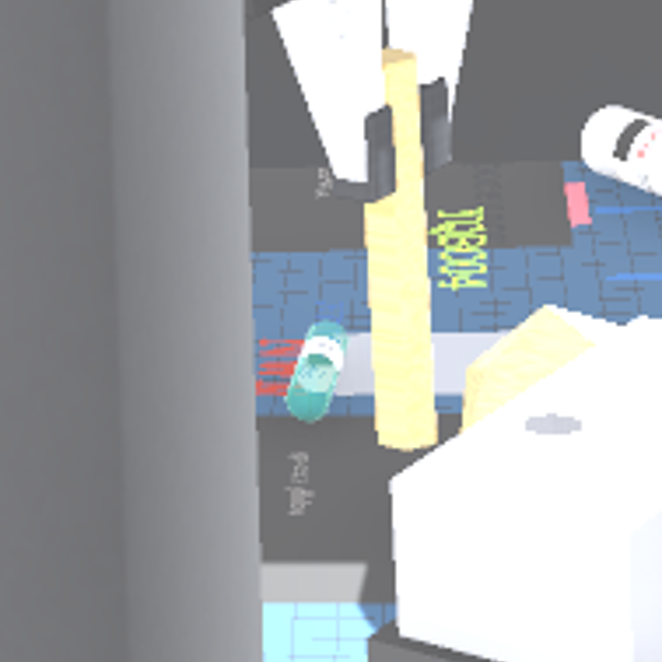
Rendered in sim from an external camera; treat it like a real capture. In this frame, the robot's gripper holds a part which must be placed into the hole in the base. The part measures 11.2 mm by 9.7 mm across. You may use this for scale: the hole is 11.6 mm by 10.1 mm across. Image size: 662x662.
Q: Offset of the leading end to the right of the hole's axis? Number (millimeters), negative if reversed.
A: -25

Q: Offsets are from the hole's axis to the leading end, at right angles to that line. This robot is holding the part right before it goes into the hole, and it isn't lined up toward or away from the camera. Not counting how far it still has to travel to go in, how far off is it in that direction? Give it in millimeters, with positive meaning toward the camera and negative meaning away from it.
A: +30 mm

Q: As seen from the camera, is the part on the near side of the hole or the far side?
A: near

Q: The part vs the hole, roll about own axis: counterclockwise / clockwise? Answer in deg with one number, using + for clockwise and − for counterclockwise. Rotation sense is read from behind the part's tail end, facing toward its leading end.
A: 0

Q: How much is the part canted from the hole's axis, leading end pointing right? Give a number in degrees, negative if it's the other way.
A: 0

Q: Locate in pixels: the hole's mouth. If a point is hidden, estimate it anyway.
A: (552, 424)

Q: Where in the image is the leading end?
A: (407, 439)

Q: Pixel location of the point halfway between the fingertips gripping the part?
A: (392, 179)

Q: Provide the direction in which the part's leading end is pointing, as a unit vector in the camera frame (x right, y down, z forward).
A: [0.11, 0.97, 0.22]

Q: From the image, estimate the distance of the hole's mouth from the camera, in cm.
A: 62.6 cm

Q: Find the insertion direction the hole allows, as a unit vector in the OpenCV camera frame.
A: [0.10, 0.97, 0.22]

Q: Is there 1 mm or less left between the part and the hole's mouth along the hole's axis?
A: no

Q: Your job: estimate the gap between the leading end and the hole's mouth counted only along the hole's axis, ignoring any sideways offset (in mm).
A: 10

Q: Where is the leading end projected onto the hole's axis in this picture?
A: (550, 375)

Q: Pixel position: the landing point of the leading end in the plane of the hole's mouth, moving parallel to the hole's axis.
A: (410, 490)

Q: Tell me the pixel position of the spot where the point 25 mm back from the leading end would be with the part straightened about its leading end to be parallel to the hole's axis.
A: (400, 303)
